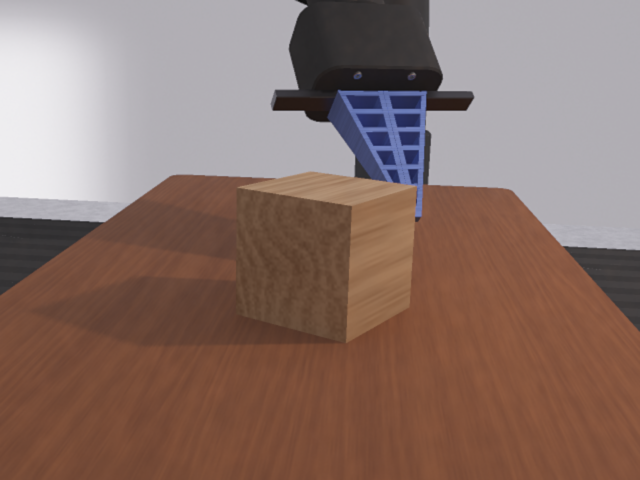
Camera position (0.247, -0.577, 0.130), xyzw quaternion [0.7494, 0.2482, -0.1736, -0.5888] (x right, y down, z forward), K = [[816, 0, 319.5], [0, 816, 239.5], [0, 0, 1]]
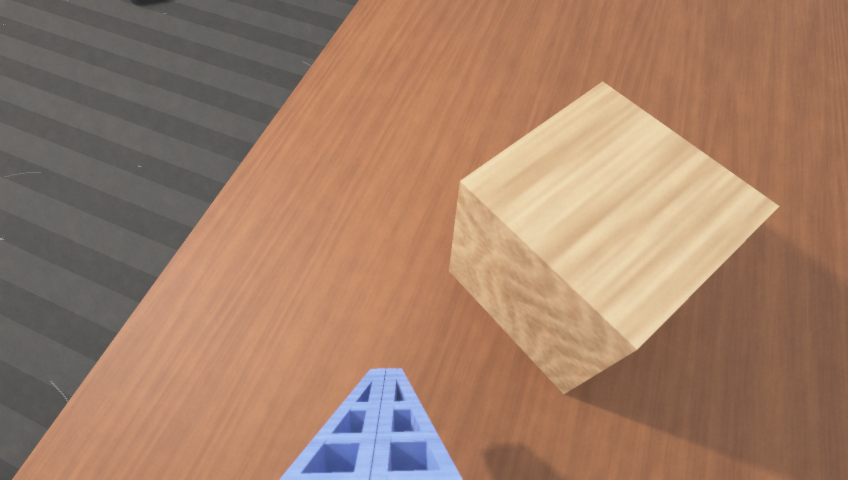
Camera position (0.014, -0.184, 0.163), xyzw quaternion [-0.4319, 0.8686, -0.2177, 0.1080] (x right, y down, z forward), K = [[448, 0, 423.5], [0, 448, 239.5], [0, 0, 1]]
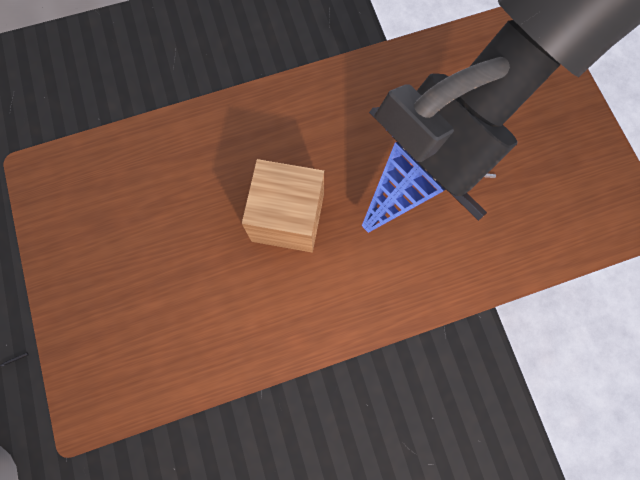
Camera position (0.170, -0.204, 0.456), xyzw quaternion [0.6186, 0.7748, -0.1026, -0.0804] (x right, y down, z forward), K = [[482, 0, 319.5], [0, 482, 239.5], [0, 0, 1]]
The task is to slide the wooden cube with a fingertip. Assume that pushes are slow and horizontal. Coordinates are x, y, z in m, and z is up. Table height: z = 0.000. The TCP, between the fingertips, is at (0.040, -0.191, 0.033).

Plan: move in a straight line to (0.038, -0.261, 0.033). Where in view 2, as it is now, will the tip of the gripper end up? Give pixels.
(566, 250)

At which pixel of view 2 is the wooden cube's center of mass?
(582, 244)

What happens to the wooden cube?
It slides along with almost no turn.

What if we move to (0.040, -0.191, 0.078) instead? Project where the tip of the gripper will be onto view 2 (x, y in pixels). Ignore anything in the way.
(369, 330)

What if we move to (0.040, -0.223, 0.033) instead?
(471, 312)

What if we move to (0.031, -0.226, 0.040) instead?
(504, 323)

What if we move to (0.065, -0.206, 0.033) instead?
(380, 284)

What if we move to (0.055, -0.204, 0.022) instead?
(394, 323)

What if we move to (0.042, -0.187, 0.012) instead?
(378, 394)
